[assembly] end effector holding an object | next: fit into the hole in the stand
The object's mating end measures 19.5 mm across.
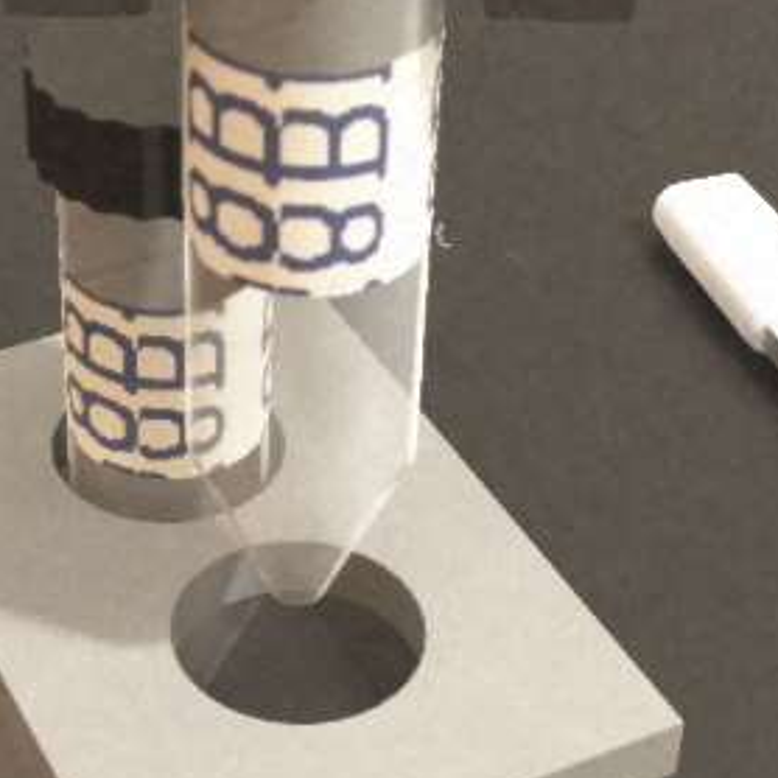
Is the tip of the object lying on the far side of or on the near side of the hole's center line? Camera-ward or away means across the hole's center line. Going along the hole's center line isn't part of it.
Far side
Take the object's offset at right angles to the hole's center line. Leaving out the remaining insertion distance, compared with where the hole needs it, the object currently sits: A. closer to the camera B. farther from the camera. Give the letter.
B
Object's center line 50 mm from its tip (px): (310,112)
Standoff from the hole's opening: 3.3 mm
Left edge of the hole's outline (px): (170,624)
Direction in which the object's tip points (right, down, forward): [-0.01, 0.82, 0.57]
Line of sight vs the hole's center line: 45.2°
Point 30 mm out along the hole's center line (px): (305,365)
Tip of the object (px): (297,586)
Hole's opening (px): (298,628)
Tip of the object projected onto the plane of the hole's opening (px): (296,613)
